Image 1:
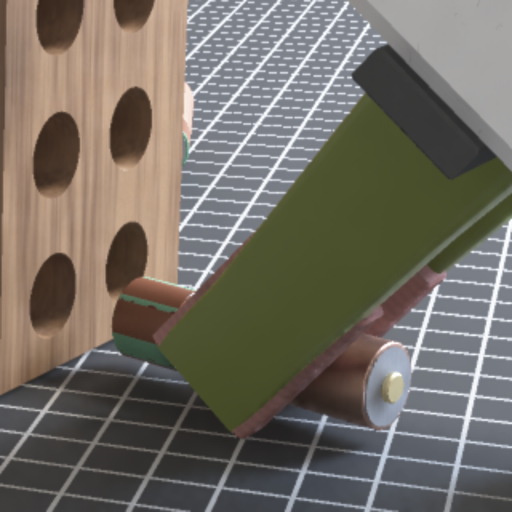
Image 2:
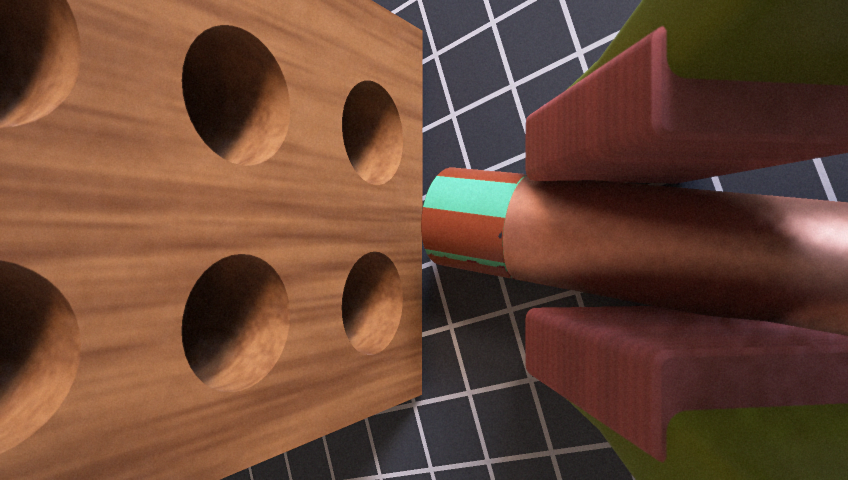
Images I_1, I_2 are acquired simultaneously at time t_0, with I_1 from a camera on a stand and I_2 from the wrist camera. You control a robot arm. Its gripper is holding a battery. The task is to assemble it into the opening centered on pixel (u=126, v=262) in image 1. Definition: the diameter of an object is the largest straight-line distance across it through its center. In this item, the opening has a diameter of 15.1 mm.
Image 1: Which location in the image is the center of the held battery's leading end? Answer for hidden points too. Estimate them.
(135, 316)
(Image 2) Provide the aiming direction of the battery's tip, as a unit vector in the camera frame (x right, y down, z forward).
[-0.84, -0.14, 0.52]
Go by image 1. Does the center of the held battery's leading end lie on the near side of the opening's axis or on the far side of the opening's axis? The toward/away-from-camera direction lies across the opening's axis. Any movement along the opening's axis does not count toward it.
Near side
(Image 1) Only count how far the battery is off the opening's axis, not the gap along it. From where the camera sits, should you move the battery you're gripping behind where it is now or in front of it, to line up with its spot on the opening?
Behind
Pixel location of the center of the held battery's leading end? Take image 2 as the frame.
(445, 216)
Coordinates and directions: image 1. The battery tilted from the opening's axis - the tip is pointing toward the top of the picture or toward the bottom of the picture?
Up
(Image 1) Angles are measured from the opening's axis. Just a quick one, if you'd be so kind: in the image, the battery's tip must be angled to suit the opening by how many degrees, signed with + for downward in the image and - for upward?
+2°
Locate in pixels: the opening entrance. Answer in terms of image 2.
(374, 133)
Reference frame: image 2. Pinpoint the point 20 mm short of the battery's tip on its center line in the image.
(579, 235)
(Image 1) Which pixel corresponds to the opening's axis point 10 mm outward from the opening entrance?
(176, 272)
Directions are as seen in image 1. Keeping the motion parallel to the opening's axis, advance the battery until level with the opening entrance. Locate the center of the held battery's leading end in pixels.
(90, 306)
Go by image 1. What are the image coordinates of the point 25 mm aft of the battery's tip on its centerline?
(256, 350)
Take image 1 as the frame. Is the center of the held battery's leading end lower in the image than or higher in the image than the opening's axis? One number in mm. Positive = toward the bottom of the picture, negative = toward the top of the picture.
9
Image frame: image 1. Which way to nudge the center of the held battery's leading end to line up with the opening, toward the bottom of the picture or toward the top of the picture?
Up
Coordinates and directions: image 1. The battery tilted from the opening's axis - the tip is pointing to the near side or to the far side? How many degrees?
8 degrees to the far side
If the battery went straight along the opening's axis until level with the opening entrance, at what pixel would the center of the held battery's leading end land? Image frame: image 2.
(394, 217)
